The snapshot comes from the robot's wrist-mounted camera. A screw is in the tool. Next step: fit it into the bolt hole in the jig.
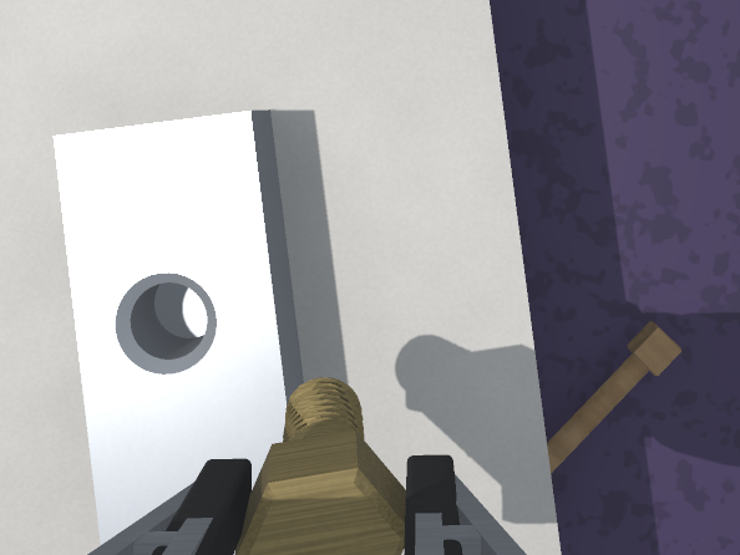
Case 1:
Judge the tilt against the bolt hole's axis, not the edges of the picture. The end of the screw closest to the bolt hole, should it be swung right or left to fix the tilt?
It should be swung right.

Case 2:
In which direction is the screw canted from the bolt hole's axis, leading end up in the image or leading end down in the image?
up

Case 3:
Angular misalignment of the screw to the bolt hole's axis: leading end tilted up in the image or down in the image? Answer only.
up

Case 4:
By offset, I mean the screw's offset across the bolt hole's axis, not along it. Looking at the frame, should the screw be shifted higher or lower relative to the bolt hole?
Higher

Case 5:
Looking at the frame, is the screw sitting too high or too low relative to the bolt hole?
Too low
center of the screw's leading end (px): (323, 411)
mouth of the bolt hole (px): (166, 323)
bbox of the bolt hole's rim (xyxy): [127, 284, 204, 362]
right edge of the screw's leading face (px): (360, 410)
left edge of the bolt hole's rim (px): (127, 323)
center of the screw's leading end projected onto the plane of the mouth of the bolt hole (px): (332, 382)
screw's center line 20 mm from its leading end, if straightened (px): (310, 456)
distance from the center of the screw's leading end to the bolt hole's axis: 30 mm
